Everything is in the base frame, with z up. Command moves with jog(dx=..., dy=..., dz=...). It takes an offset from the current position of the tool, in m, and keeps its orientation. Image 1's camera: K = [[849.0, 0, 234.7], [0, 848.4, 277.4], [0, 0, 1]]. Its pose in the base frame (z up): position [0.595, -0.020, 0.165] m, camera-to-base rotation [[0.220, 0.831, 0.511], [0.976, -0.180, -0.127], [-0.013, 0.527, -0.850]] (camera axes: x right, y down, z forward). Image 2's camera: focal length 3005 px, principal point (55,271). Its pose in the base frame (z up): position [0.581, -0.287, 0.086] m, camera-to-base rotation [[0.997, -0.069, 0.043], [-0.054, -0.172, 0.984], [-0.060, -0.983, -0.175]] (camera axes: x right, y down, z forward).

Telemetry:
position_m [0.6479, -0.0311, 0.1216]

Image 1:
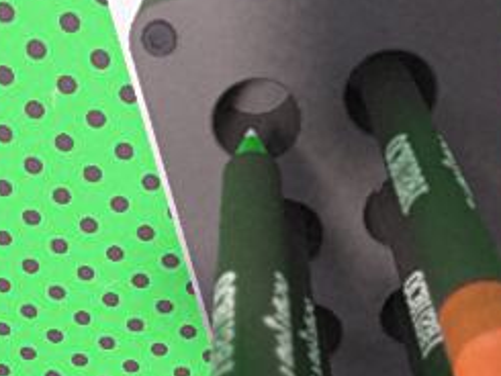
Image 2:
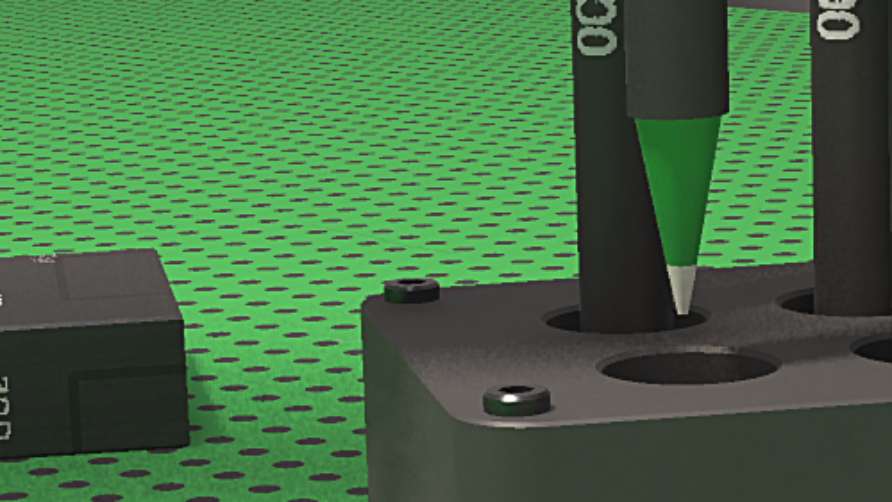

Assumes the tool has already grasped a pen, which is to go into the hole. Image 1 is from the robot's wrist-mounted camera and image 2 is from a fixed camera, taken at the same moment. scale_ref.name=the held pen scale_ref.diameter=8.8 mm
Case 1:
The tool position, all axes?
[0.6479, -0.0311, 0.1216]
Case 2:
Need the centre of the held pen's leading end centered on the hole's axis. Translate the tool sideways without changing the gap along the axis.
jog(dx=0.0006, dy=0.0008, dz=0.0000)
